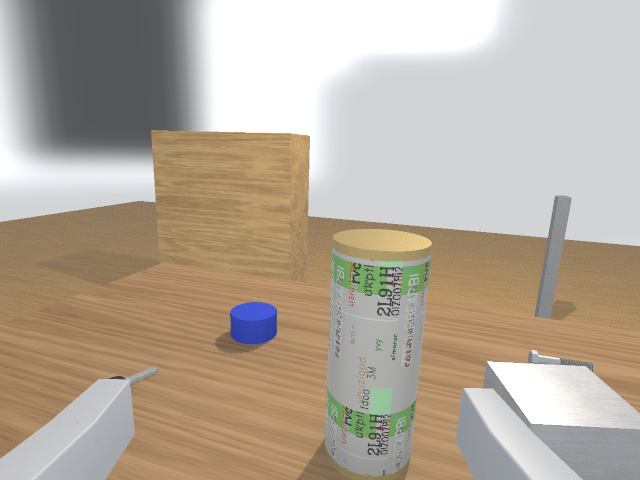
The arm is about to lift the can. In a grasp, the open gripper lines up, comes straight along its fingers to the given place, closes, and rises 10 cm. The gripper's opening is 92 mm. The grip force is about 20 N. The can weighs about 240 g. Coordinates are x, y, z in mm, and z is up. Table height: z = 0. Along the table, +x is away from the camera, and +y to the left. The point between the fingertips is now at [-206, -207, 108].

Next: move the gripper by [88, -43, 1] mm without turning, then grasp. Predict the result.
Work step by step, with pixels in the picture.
Open fingertips: [299, 293] and [481, 298]
Their height above the table: 109 mm
Way in: clear.
The fingers overlap it by 5 mm from their tips.
They meet a corner or a slope.
That's too steep for friction to hold.
Answer: It slips out as the fingers close.

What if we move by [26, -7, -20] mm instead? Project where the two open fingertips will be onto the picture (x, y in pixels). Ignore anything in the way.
[190, 410] and [445, 416]

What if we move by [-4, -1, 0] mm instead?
[128, 417] and [467, 425]
